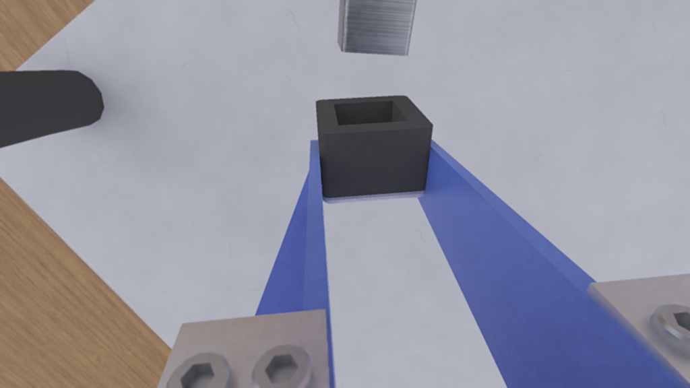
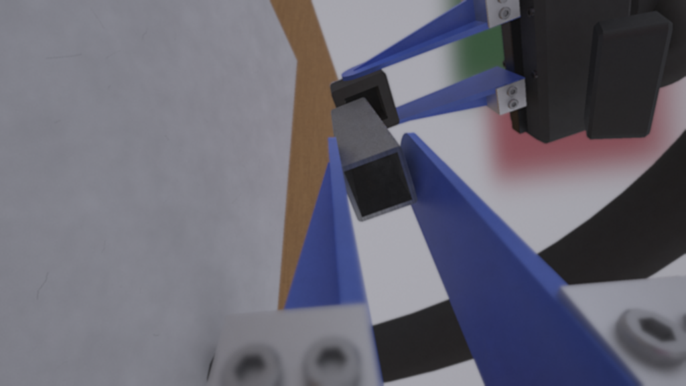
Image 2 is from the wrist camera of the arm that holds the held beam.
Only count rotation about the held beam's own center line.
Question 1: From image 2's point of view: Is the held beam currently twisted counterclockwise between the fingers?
yes
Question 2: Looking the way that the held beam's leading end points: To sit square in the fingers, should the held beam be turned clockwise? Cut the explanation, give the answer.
yes
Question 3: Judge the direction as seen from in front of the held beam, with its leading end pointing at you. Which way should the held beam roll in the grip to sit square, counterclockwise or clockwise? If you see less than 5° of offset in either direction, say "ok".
counterclockwise
